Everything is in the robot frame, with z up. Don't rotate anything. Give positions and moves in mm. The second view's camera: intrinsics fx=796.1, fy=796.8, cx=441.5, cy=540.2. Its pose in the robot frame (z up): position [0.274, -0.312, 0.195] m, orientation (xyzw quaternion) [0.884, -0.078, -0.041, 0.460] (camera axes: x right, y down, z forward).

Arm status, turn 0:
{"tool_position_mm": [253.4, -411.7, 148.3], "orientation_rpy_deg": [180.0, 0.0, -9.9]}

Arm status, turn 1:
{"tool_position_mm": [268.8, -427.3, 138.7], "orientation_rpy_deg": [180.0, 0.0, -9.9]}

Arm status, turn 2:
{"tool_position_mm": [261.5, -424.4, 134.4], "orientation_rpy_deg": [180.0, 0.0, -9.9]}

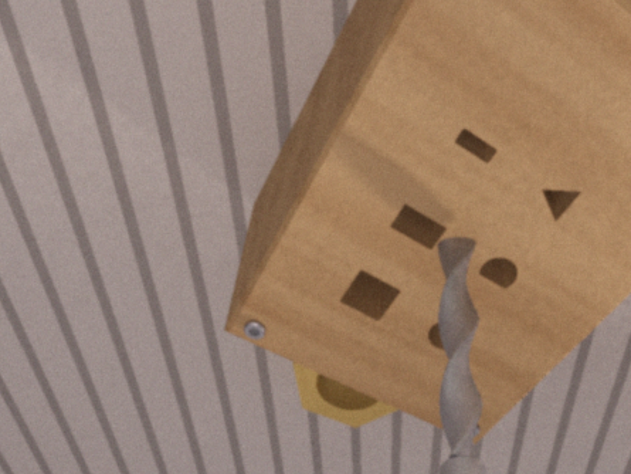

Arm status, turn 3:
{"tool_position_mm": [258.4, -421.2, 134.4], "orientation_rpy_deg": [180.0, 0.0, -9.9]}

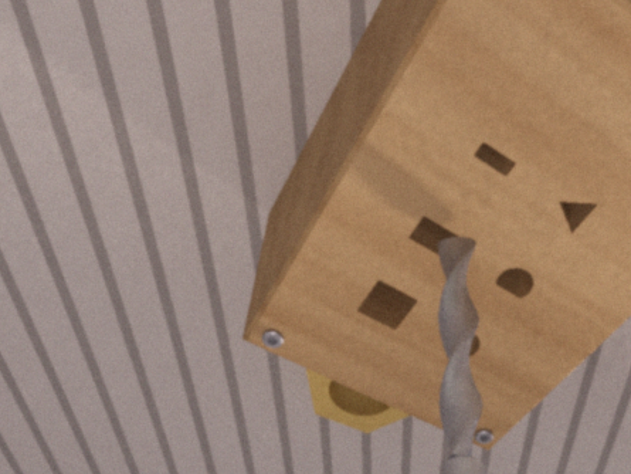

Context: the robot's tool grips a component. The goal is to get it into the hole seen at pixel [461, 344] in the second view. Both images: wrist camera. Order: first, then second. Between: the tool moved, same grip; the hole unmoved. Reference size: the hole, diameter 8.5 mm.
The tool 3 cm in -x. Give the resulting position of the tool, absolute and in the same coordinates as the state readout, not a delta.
[228.4, -421.2, 134.4]
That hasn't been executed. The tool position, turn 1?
[268.8, -427.3, 138.7]
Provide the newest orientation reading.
[180.0, 0.0, -9.9]
